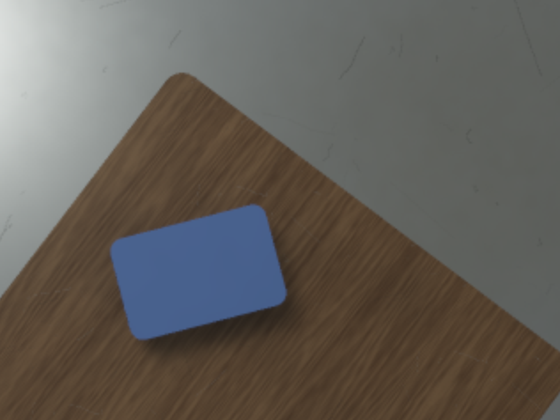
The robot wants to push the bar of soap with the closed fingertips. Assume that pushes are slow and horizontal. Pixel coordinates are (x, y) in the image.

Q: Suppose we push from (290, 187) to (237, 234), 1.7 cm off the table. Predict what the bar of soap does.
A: It slides along with almost no turn.
